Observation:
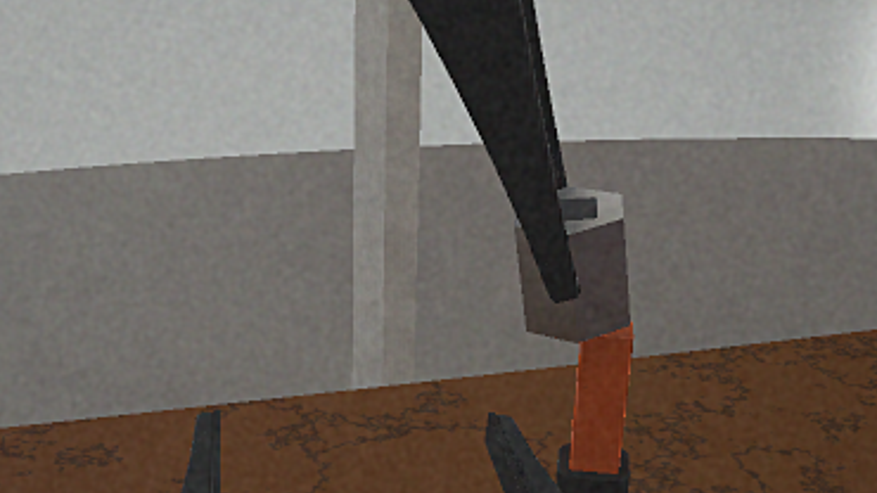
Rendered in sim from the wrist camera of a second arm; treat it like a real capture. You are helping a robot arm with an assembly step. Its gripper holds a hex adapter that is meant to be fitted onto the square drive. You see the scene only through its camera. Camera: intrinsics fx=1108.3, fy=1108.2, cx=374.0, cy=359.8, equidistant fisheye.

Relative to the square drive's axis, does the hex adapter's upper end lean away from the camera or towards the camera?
towards
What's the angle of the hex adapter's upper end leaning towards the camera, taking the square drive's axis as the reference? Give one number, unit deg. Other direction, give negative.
9
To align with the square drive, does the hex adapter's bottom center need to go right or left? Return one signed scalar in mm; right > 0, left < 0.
7
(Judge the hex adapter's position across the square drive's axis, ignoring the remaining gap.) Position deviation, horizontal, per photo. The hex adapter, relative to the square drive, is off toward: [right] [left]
Left
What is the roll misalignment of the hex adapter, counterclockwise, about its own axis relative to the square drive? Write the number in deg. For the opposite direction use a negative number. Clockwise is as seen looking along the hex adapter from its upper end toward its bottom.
0
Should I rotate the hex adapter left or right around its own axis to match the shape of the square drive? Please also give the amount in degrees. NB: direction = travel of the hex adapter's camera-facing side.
0 degrees
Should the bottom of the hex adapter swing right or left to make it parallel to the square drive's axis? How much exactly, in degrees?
left, 8 degrees
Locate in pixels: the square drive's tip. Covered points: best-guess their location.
x=607, y=328
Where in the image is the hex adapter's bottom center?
x=578, y=314
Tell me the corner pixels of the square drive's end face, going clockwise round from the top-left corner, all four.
x=582, y=317, x=632, y=321, x=633, y=339, x=581, y=335
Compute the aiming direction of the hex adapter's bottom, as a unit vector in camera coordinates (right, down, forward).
[0.16, 0.86, 0.49]
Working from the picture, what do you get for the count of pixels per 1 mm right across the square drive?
4.1
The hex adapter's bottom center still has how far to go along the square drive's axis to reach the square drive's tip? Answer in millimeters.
3 mm
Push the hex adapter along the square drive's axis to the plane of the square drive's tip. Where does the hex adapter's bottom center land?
x=577, y=326
